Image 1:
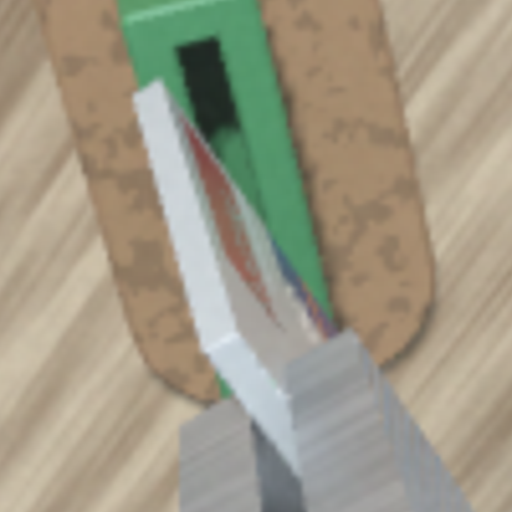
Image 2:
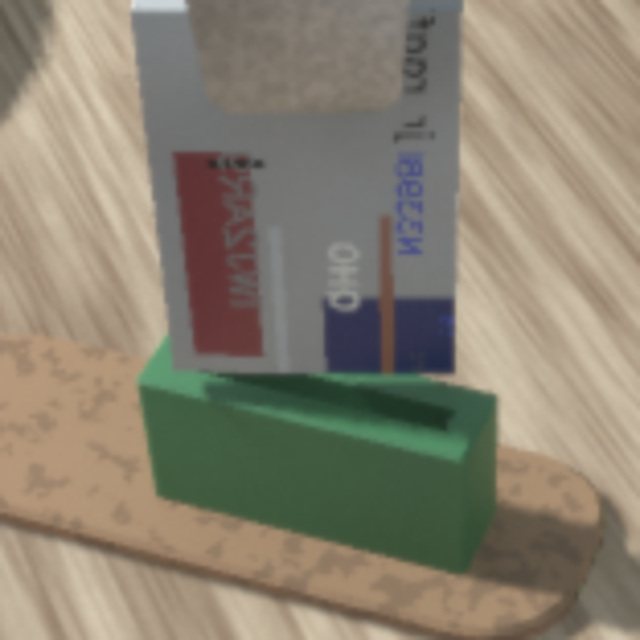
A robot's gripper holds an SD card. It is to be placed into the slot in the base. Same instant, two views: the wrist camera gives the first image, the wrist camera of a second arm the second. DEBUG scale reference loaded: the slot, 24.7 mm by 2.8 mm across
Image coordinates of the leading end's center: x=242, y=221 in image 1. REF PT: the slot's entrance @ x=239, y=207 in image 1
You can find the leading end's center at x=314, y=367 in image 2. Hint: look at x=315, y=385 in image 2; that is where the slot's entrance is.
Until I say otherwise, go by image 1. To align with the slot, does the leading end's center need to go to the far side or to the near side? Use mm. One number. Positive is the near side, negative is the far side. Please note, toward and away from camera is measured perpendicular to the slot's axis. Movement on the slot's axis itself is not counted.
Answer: 0
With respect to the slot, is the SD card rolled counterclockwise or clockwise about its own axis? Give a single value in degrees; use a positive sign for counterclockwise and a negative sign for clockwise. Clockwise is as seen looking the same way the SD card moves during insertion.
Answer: 19
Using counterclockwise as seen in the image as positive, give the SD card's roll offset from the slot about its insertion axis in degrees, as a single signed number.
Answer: 19
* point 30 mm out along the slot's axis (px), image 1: x=299, y=462
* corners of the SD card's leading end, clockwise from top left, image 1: x=132, y=95, x=159, y=77, x=344, y=339, x=318, y=355
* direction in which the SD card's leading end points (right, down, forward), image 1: [-0.04, -0.52, 0.86]
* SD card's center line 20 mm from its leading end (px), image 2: x=303, y=153
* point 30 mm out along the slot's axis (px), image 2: x=292, y=61
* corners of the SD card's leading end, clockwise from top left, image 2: x=176, y=357, x=455, y=361, x=454, y=377, x=173, y=373
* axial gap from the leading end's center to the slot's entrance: 2 mm
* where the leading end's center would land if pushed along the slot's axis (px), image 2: x=315, y=385
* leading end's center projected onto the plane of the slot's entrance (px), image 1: x=239, y=208
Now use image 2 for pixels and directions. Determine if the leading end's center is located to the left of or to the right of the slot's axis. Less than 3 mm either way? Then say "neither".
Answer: neither
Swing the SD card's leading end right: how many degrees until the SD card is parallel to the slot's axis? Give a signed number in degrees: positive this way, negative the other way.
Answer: 1
